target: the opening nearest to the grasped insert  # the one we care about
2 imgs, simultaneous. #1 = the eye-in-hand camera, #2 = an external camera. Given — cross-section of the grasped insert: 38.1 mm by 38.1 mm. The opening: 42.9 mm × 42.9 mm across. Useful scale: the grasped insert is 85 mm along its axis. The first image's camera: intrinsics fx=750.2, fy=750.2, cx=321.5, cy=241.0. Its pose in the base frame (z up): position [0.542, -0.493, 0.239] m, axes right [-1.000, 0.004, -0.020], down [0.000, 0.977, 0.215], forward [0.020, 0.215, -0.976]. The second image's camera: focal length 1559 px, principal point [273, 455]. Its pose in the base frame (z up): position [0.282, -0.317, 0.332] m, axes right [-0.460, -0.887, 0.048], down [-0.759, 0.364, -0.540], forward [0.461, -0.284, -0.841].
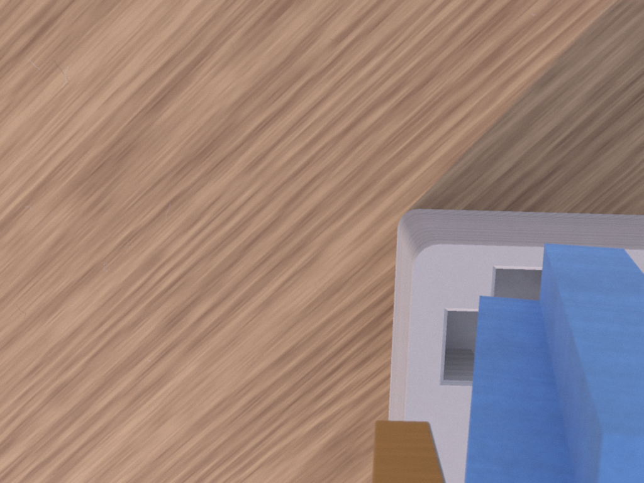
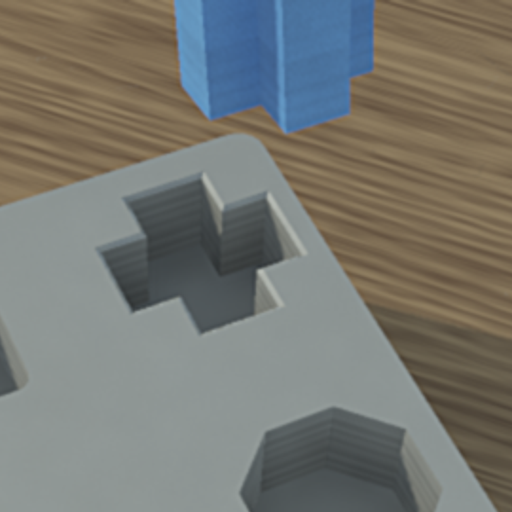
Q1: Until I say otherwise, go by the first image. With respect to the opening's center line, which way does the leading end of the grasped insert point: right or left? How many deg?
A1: right, 12 degrees
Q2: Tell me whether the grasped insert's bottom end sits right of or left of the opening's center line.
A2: left
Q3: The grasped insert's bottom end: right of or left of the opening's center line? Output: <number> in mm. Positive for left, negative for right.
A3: 2.7
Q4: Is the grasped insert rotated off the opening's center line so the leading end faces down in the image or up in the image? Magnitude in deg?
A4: down, 1 degree
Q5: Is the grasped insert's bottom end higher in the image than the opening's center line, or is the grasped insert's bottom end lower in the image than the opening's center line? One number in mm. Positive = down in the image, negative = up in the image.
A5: -18.8
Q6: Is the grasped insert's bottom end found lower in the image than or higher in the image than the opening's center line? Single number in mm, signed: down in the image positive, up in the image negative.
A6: -18.8
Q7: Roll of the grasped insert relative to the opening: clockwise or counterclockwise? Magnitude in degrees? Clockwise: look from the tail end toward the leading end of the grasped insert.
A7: 0 degrees
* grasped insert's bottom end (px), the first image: [574, 339]
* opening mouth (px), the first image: [527, 349]
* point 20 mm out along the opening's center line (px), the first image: [548, 379]
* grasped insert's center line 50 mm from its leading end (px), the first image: [610, 456]
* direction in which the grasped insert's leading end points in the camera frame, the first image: [0.22, -0.20, 0.96]
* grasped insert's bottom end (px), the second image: [277, 78]
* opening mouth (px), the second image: [201, 250]
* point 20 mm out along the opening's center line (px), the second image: [202, 192]
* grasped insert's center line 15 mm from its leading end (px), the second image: [275, 15]
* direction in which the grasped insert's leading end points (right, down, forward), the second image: [0.03, 0.69, 0.72]
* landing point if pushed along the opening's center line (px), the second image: [268, 216]
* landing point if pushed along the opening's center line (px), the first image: [521, 280]
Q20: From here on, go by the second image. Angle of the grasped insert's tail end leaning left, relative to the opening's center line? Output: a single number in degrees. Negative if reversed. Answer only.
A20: 5
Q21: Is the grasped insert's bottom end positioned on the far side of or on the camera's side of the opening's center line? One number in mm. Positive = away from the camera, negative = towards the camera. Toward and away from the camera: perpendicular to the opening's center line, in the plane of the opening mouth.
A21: 11.3
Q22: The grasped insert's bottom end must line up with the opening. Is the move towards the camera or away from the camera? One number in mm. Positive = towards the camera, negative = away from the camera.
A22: 11.3
